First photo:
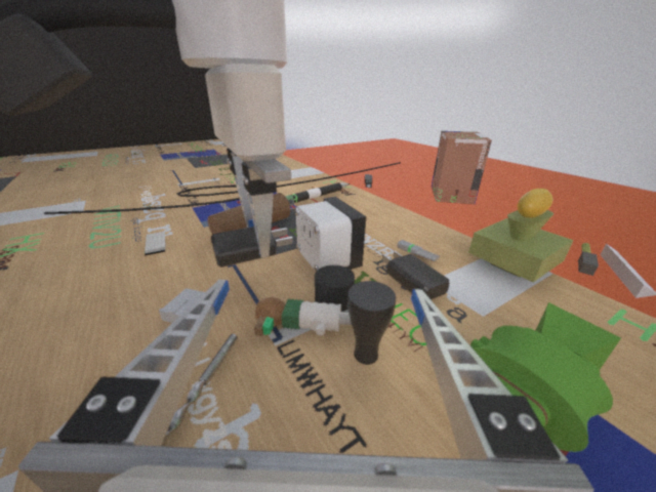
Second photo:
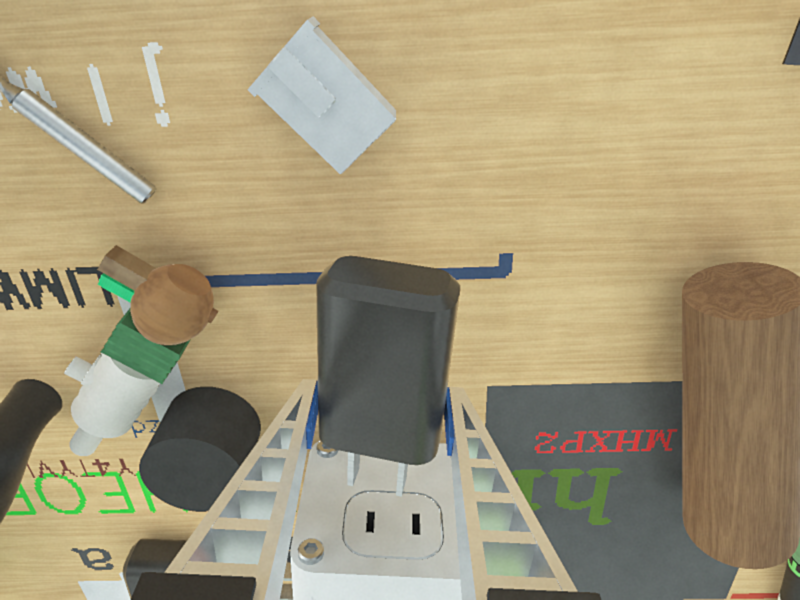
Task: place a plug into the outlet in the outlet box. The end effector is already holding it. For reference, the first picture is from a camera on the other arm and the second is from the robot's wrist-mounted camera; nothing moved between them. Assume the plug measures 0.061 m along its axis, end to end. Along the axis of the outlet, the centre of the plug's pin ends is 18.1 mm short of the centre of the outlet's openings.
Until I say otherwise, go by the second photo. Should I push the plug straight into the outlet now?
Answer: No. Twist the plug 11° counterclockwise, as seen from its rear end. Shift the plug 5.0 mm right and 2.3 mm away from the camera. Then slide it straight in.
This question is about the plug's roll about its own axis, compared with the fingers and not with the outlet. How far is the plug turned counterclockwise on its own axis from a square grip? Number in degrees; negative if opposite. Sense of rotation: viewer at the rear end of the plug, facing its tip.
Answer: -11
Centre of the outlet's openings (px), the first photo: (307, 231)
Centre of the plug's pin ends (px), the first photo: (289, 235)
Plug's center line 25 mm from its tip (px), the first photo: (260, 241)
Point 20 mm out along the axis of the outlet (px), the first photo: (285, 235)
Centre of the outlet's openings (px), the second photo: (393, 522)
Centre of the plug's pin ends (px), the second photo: (377, 482)
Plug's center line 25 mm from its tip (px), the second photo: (381, 408)
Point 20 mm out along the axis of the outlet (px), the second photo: (397, 471)
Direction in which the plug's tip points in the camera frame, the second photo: [-0.06, 0.85, 0.52]
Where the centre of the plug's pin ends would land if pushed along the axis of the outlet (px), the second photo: (374, 528)
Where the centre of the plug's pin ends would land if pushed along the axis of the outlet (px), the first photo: (309, 231)
